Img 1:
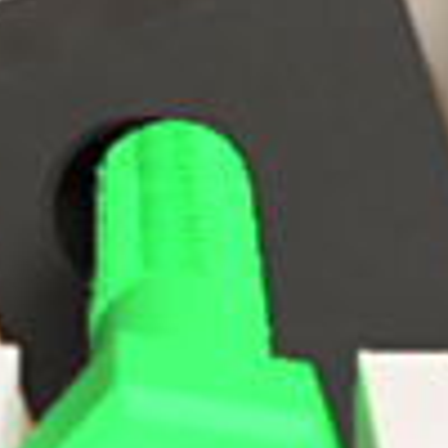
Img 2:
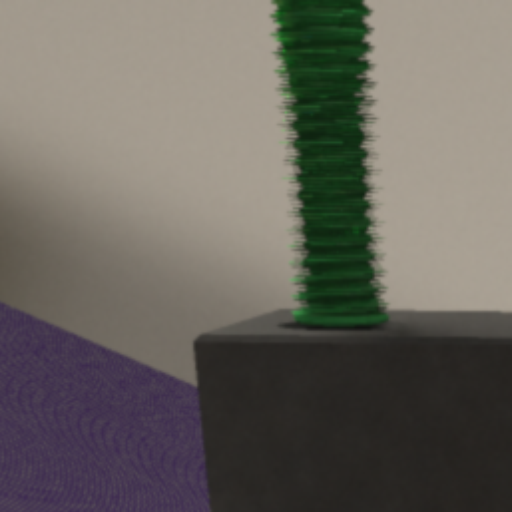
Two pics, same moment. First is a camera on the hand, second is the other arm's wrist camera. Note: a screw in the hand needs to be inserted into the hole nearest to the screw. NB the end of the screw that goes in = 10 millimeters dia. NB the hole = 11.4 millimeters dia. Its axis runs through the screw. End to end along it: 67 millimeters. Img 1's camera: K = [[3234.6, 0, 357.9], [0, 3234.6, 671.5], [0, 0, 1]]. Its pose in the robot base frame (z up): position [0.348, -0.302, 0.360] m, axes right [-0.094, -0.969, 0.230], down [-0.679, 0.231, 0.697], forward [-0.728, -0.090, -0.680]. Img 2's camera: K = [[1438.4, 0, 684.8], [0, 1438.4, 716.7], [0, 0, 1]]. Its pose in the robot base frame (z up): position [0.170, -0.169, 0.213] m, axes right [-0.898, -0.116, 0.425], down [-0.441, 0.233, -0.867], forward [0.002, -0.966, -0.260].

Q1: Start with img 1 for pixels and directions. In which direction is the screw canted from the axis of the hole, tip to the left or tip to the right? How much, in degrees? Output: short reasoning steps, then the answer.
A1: Tip at [172, 195]
30 mm back along its center line: [177, 331]
If it were straight, that would be at [177, 331]
The difference has a component of 0.0 px to the left
At about 18.03 px/mm, that's 0.0 / 18.03 = 0.0 mm
Its back end leans asin(0.0 / 30) = 0° that way
So: 0 degrees

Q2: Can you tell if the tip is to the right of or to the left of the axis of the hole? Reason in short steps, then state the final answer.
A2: Tip at [172, 195], hole at [141, 214]
Gap along the axis ≈ 0.1 mm
Pushed straight in, it lands at [172, 195]
Its miss has a component of 31.5 px to the right
Scale that way ≈ 15.61 px/mm
Offset = 31.5 / 15.61 = 2.0 mm
So: right

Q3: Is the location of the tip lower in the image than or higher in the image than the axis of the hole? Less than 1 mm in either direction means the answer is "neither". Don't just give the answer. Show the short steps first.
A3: Tip at [172, 195], hole at [141, 214]
Gap along the axis ≈ 0.1 mm
Pushed straight in, it lands at [172, 195]
Its miss has a component of 19.2 px toward the top of the picture
Scale that way ≈ 15.24 px/mm
Offset = 19.2 / 15.24 = 1.3 mm
So: higher
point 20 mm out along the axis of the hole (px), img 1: [141, 302]
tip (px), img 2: [342, 321]
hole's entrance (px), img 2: [343, 325]
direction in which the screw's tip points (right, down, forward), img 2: [-0.01, 0.94, 0.34]
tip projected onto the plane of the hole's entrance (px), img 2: [342, 323]

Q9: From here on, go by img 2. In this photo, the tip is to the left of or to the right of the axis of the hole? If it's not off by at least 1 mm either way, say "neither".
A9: neither
